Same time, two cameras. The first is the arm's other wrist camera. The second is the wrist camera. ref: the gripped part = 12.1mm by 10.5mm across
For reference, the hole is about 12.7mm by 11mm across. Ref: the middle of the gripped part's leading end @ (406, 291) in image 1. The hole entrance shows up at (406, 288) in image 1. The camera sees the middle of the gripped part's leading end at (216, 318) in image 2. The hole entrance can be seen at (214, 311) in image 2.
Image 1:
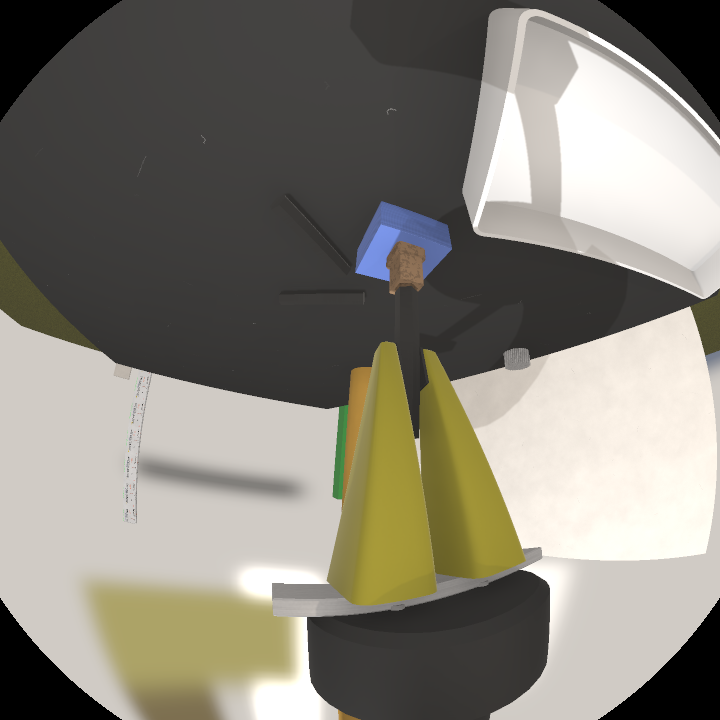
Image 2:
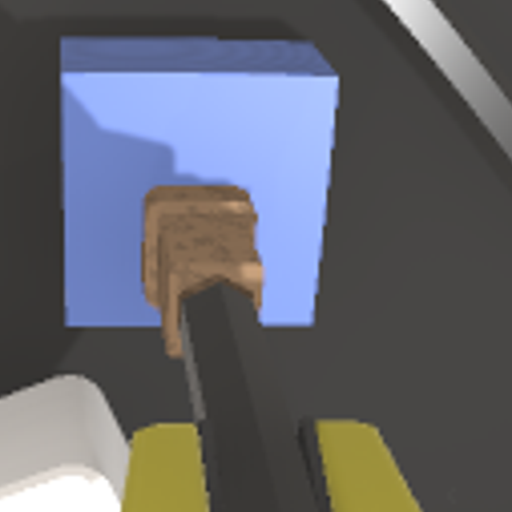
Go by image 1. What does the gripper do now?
It's lined up and straight, so guide it straight in.
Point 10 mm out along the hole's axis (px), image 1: (406, 304)
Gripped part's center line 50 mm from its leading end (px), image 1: (406, 384)
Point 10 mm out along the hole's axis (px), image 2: (224, 346)
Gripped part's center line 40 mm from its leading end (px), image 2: (259, 492)
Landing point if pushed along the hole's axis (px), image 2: (214, 311)
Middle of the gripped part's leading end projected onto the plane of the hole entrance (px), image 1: (406, 288)
